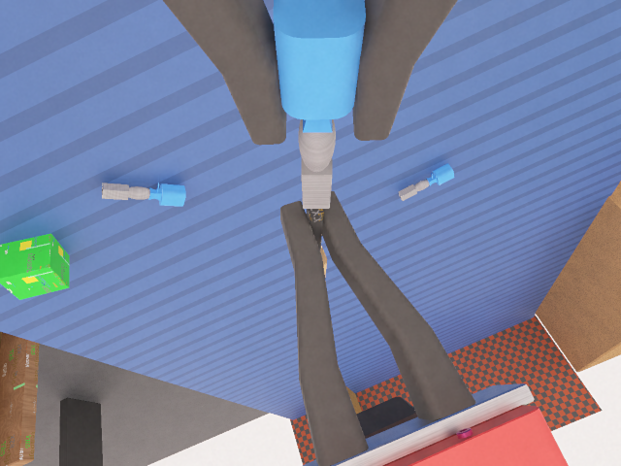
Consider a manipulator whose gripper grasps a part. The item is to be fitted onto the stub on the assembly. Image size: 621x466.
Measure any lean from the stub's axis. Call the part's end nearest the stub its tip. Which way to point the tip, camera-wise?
Toward the camera.
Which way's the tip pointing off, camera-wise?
Away from the camera.
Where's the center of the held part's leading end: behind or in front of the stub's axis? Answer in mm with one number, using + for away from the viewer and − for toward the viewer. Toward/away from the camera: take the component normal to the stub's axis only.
-1.3
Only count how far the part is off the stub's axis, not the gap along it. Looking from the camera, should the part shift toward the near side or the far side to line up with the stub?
Far side
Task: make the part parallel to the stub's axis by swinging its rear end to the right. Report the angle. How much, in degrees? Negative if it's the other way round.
1
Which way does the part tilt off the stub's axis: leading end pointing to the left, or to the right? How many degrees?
1° right
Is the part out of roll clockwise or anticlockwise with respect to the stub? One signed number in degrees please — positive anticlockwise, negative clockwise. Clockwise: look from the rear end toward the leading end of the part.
-20
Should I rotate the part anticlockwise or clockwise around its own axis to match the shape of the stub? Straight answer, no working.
Anticlockwise
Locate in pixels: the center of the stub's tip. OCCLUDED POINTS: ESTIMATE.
(314, 208)
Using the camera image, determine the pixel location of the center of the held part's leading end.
(316, 194)
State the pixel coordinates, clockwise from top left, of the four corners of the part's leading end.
(302, 179), (328, 179), (329, 209), (302, 209)
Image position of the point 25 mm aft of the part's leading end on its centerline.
(316, 153)
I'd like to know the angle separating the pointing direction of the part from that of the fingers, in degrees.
4
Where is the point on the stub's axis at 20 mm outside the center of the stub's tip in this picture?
(316, 177)
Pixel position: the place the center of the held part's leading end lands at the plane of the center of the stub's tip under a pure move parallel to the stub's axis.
(315, 211)
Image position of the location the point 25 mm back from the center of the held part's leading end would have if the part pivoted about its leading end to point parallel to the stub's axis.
(318, 147)
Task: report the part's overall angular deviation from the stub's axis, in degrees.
5
